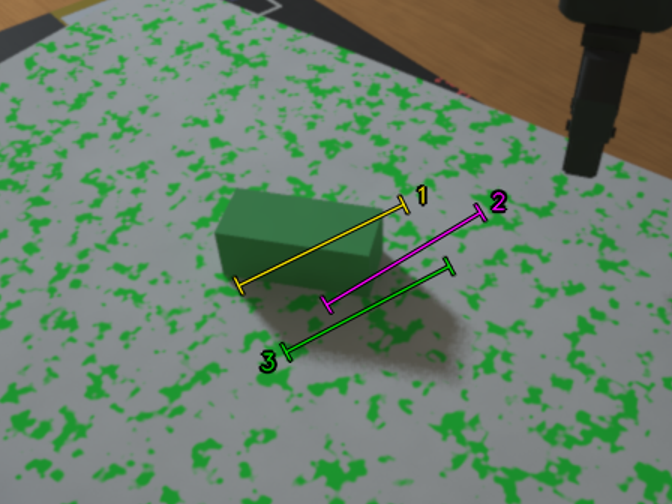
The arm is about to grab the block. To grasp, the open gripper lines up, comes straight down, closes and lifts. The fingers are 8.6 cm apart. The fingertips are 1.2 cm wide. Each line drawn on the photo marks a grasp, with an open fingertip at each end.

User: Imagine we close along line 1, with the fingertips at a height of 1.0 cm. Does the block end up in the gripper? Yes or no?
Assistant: Yes
